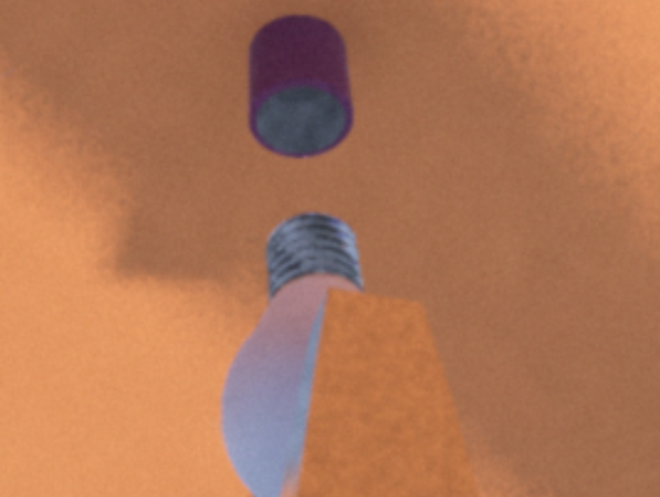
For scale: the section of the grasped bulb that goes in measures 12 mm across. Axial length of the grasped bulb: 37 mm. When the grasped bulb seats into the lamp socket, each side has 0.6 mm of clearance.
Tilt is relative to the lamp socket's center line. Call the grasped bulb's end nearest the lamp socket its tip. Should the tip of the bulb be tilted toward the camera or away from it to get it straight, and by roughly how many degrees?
Toward the camera, 6°
